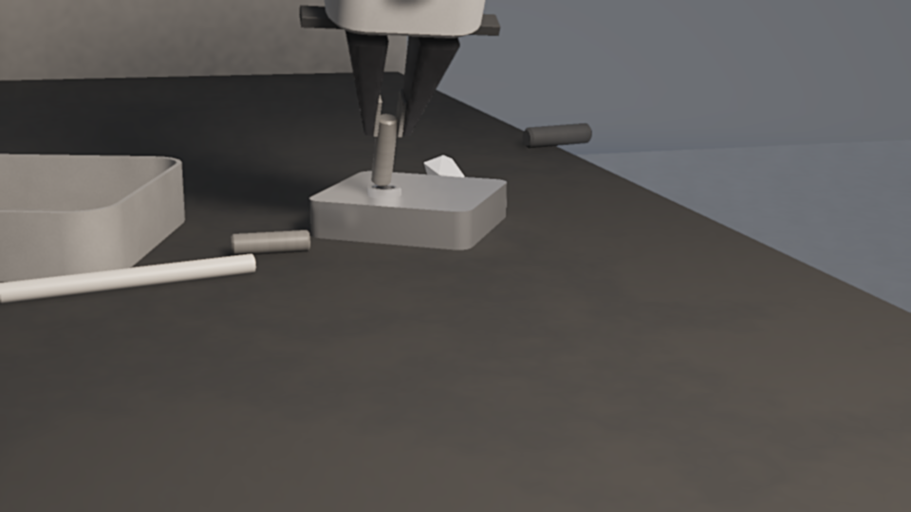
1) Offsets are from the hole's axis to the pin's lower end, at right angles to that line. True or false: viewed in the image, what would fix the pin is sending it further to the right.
True
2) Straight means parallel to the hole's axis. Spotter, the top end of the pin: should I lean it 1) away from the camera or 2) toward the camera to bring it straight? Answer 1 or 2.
1
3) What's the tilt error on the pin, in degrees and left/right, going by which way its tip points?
6° left
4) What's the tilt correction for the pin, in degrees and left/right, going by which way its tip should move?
6° right
